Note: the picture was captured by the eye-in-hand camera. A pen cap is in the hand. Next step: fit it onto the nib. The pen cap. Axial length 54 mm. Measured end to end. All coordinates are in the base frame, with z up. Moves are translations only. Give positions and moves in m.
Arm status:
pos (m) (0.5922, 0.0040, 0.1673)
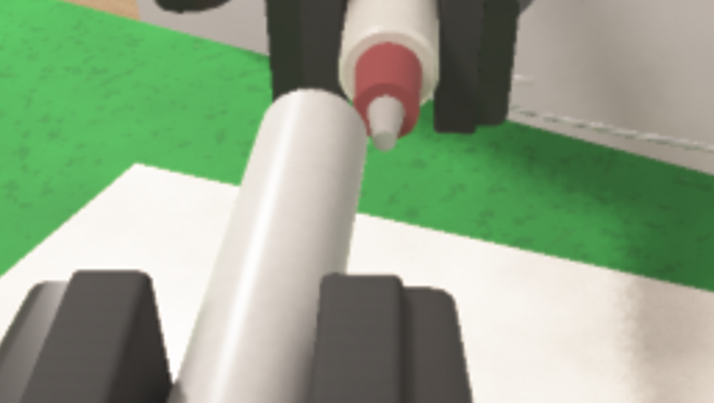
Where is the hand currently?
(0.5922, 0.0040, 0.1673)
